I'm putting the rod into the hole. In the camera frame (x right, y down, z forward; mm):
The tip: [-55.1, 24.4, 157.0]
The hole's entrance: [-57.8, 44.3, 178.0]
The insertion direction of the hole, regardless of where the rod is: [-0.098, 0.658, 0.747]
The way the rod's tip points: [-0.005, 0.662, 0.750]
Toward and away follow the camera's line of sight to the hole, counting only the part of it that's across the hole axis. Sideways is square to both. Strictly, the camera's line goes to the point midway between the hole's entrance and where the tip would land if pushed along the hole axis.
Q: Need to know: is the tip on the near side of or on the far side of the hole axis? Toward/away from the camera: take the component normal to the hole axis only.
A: far side
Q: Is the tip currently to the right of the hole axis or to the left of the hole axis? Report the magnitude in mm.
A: 0.4 mm right
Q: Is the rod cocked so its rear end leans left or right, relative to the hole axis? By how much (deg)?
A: 5° left
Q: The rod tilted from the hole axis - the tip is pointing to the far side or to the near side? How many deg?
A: 2° to the near side
